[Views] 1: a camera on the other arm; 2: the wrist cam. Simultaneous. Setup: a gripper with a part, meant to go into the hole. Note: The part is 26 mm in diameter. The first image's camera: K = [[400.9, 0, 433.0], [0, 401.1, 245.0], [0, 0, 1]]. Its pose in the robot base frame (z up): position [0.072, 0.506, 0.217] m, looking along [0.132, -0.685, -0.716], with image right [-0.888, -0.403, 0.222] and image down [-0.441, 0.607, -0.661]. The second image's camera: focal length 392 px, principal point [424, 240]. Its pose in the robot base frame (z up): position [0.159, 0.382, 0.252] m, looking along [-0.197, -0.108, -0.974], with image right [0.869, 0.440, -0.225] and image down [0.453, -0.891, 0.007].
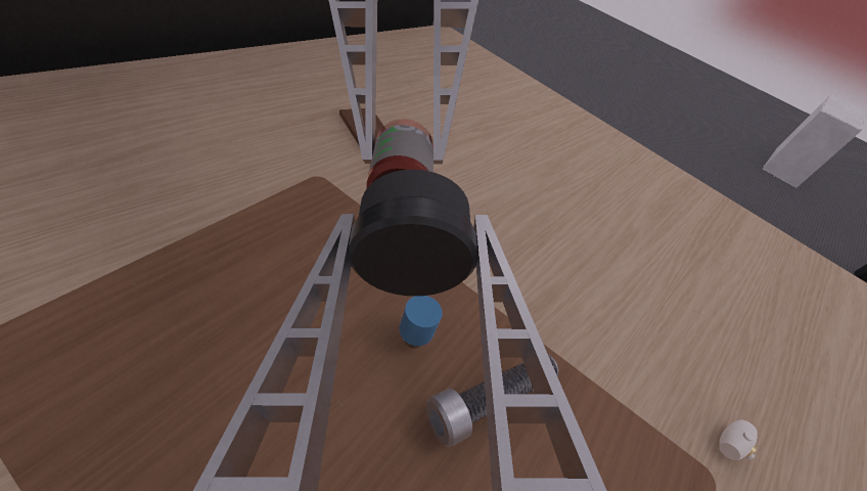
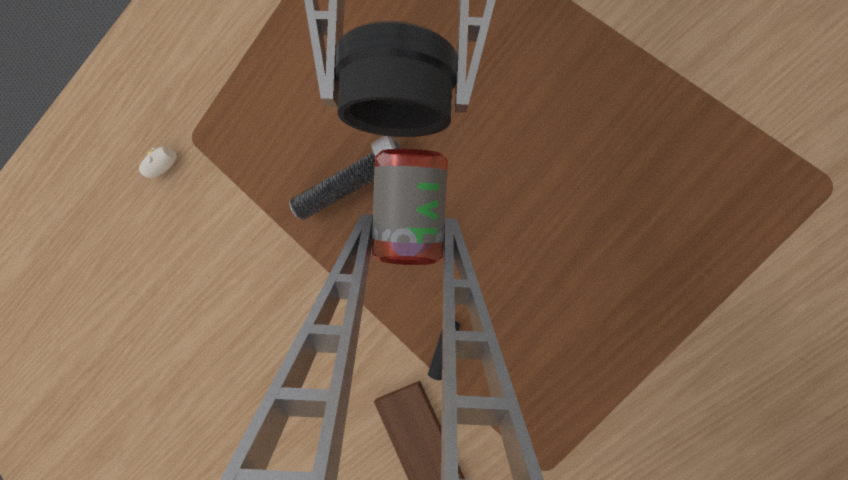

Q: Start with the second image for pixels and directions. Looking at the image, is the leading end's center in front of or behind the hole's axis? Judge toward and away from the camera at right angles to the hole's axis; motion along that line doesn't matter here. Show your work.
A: The second image: leading end at [411, 153], hole at [394, 119]
The first image: leading end at [399, 193], hole at [415, 211]
Let g be the gap along the axis, d the offset away from the second image's camera, and s the offset to the right in the second image
s ≈ 6.6 mm
In the second image it looks 10.9 mm out along the axis: 0.94 g + 0.33 d - 0.01 s = 10.9
In the first image it looks 6.9 mm out along the axis: 0.72 g - 0.69 d - 0.09 s = 6.9
Solving: g = 11.3 mm, d = 1.0 mm
So: behind
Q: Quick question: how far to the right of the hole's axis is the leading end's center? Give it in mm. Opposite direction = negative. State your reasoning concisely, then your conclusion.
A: Leading end at [411, 153], hole at [394, 119]
Gap along the axis ≈ 11.3 mm
Pushed straight in, it lands at [413, 121]
Its miss has a component of 18.7 px to the right
Scale that way ≈ 2.81 px/mm
Offset = 18.7 / 2.81 = 6.7 mm
So: 6.7
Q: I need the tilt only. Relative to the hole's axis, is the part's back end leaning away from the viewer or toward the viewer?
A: away
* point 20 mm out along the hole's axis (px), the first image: [416, 175]
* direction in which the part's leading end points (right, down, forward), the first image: [-0.01, 0.68, -0.73]
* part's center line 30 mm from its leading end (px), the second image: [408, 236]
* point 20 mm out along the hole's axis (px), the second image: [392, 175]
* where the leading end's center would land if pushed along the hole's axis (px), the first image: [397, 214]
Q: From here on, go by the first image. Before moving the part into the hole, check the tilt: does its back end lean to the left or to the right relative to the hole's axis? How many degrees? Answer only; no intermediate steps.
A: right, 1 deg
